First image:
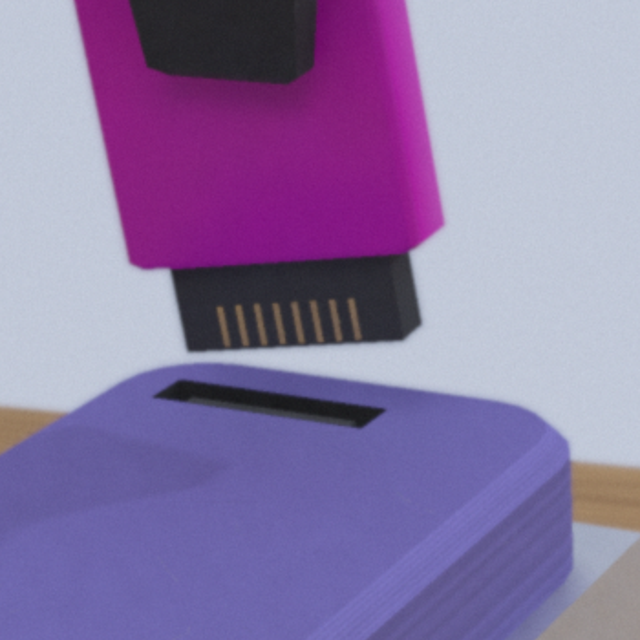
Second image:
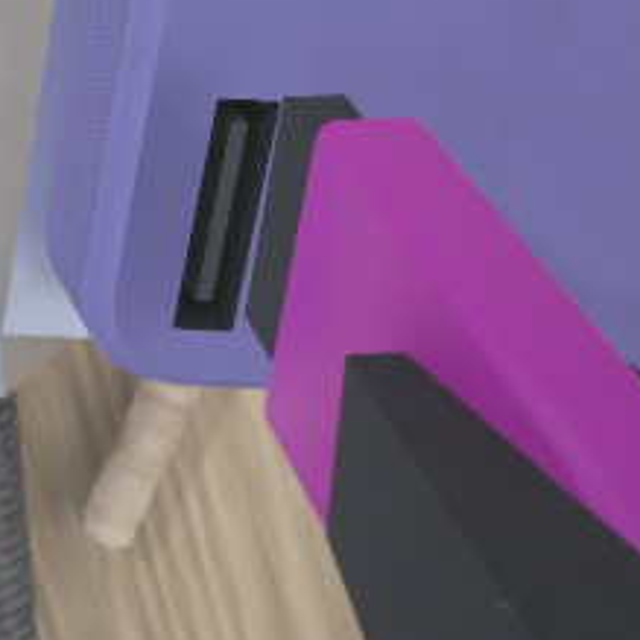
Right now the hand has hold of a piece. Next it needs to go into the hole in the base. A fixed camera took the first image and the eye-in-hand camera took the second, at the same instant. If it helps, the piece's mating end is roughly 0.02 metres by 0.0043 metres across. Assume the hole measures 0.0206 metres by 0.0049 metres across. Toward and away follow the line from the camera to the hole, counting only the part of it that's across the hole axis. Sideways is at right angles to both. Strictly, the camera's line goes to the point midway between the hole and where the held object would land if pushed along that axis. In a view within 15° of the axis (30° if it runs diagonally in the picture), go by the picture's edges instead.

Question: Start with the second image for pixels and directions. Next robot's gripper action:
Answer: Swing the piece's back end 5° right and 6° towards the camera, pivoting on its leading end. Turn it 6° clockwise, as seen from its back end. Shift the piece 4.3 mm left and 2.4 mm away from the camera. Then guide it straight in.

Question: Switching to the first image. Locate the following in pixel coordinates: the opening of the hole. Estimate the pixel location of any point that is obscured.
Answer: (268, 403)

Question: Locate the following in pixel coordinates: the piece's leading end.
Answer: (304, 340)

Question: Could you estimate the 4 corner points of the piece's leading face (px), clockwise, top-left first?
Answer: (186, 354), (208, 338), (423, 326), (404, 342)

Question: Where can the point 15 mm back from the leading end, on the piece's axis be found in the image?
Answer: (270, 166)

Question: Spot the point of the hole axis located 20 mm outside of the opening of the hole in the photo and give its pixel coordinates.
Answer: (253, 178)

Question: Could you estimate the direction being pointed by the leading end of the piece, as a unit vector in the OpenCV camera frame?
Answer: [0.16, 0.94, 0.29]

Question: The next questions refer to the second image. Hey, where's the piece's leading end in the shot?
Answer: (291, 207)

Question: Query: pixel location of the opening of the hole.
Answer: (225, 218)

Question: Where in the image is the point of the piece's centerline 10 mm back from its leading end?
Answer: (349, 294)

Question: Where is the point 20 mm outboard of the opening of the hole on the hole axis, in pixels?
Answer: (340, 361)

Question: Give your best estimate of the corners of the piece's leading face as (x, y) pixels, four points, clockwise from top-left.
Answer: (282, 94), (343, 92), (299, 311), (243, 313)

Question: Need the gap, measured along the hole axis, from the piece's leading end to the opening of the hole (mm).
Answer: 6.8

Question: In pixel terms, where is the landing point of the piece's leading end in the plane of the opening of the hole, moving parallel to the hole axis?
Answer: (254, 165)

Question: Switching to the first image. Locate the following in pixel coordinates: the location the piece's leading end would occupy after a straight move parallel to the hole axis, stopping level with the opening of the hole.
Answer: (308, 415)

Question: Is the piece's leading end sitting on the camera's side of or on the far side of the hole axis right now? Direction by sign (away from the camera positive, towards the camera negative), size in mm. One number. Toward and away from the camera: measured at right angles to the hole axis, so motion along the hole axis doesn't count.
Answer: -3.6

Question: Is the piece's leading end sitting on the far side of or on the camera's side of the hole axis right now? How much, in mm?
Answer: 3.6 mm to the camera's side
